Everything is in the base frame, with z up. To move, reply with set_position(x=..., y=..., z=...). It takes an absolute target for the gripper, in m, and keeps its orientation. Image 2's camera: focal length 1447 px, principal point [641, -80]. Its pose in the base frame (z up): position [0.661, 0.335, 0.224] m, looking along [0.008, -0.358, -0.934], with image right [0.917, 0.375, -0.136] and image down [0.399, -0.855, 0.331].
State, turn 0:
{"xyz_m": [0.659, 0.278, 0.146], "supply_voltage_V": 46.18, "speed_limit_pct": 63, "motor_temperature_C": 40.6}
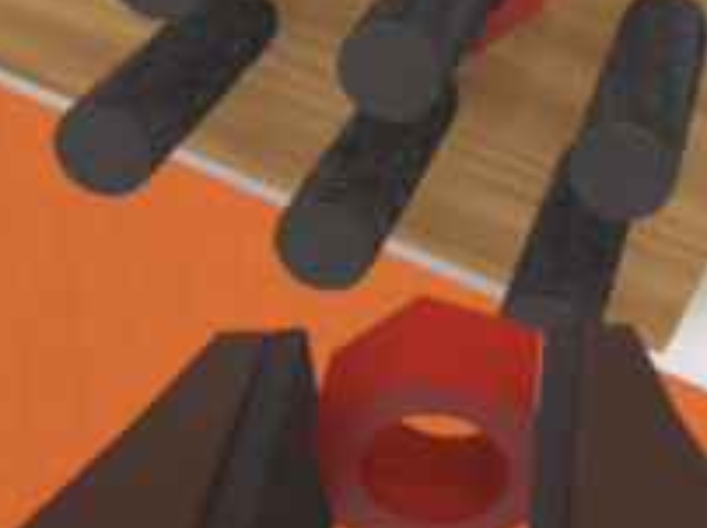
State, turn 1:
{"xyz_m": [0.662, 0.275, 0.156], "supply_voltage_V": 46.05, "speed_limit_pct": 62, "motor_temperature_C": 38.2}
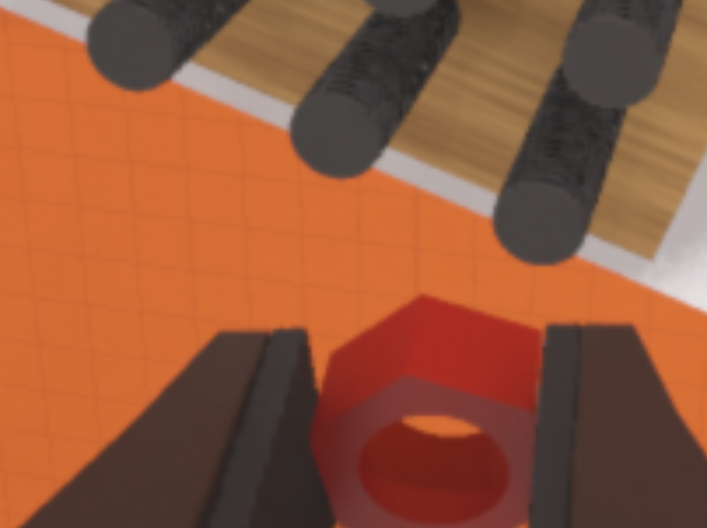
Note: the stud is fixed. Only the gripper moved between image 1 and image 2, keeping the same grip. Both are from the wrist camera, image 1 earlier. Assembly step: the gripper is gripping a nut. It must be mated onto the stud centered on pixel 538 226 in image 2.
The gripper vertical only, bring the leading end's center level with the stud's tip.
set_position(x=0.662, y=0.275, z=0.129)

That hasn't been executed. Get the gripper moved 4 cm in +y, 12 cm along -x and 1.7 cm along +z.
set_position(x=0.542, y=0.315, z=0.173)

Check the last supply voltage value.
46.05 V

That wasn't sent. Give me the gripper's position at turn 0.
[0.659, 0.278, 0.146]
